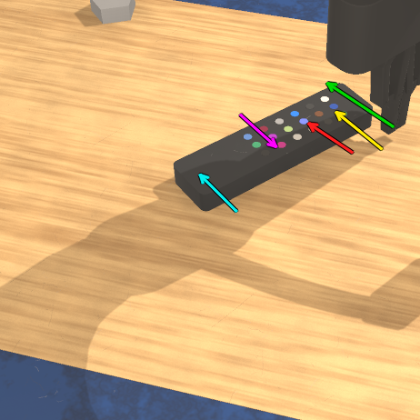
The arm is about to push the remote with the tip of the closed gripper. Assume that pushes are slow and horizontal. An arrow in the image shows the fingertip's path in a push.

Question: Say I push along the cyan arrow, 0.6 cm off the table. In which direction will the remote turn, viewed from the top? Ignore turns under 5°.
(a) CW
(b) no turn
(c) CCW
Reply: a
